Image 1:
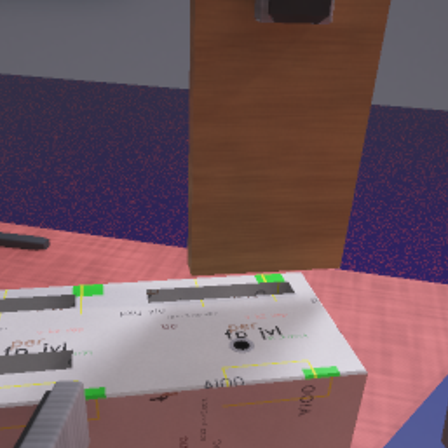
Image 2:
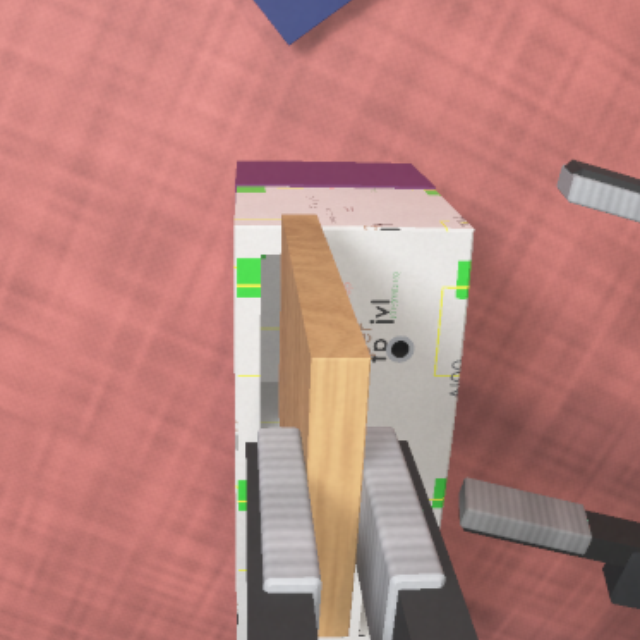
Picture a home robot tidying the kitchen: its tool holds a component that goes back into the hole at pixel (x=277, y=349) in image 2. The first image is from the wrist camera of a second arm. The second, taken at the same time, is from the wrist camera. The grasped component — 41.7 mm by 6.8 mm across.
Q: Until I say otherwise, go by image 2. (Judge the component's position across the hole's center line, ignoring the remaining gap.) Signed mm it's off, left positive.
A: -4.8 mm

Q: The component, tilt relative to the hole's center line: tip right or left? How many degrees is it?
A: left, 1 deg

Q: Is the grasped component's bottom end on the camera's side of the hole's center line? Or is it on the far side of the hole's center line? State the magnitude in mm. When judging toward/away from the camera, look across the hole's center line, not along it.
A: camera's side, 10.6 mm

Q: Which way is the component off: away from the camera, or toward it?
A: toward
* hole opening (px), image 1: [221, 291]
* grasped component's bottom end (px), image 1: [264, 266]
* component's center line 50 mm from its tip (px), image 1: [284, 67]
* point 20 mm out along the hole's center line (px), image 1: [223, 226]
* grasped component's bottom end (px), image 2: [296, 315]
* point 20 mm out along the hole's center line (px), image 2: [280, 389]
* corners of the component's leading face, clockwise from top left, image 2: [281, 213], [316, 214], [310, 408], [278, 408]
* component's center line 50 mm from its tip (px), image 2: [318, 434]
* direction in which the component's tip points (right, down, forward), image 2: [-0.01, -0.39, 0.92]
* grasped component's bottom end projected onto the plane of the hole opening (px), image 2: [294, 300]
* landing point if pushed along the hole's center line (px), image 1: [261, 295]
